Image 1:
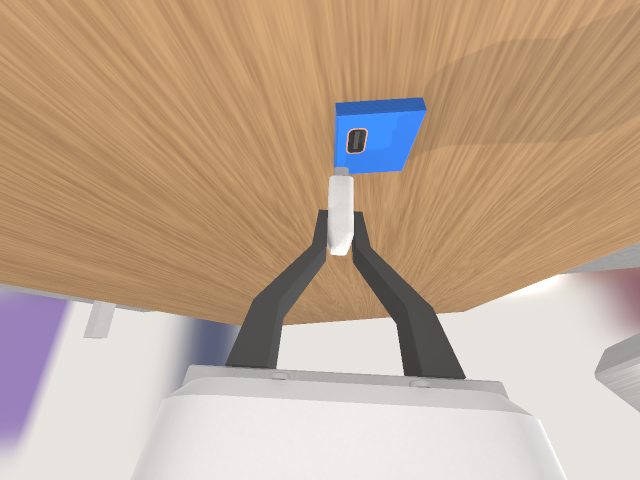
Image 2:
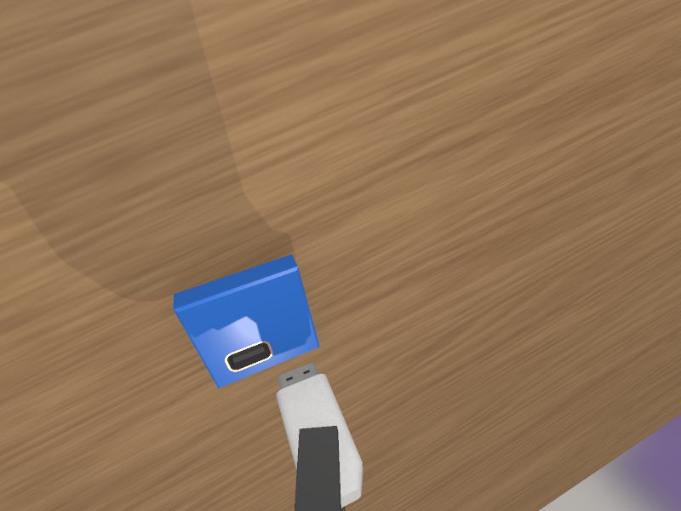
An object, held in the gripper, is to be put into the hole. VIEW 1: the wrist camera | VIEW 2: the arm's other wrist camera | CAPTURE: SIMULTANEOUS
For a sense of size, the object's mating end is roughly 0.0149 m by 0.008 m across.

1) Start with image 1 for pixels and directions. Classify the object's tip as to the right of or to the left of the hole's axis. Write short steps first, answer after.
Tip at (340, 175), hole at (356, 141)
Gap along the axis ≈ 9.7 mm
Pushed straight in, it lands at (339, 162)
Its miss has a component of 19.8 px left
Scale that way ≈ 1.85 px/mm
Offset = 19.8 / 1.85 = 10.7 mm
Answer: left
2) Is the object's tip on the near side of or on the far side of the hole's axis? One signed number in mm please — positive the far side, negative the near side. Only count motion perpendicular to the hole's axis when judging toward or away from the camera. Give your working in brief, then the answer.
Image 1: tip at (340, 175), hole at (356, 141)
Image 2: tip at (297, 374), hole at (249, 356)
Let g be the gap along the axis, d the offset away from image 1's camera, and s the offset to the right in image 1
s ≈ -10.7 mm
In image 1 it looks 15.6 mm out along the axis: 0.72 g + 0.7 d + 0.04 s = 15.6
In image 2 it looks 15.6 mm across the axis (right is positive): 0.95 d - 0.3 s = 15.6
Solving: g = 9.6 mm, d = 13.0 mm
Answer: 13.0
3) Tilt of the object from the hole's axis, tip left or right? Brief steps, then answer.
Tip at (340, 175)
30 mm back along its center line: (339, 223)
If it were straight, that would be at (345, 223)
The difference has a component of 5.9 px left
At about 1.97 px/mm, that's 5.9 / 1.97 = 3.0 mm
Its back end leans asin(3.0 / 30) = 6° that way, so its tip points right
Answer: right
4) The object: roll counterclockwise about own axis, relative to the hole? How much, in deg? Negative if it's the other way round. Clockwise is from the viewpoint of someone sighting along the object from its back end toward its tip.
-2
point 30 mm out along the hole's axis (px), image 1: (363, 189)
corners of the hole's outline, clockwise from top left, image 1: (349, 130), (367, 128), (363, 152), (347, 153)
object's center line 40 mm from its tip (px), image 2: (335, 483)
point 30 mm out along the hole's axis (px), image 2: (264, 424)
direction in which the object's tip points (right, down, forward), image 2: [-0.38, -0.56, 0.74]
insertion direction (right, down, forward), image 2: [-0.37, -0.47, 0.80]
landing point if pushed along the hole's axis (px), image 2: (290, 356)
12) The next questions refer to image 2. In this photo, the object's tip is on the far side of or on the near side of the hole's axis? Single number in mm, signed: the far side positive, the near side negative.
7.5
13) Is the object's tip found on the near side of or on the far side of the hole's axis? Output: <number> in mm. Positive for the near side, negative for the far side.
-7.5
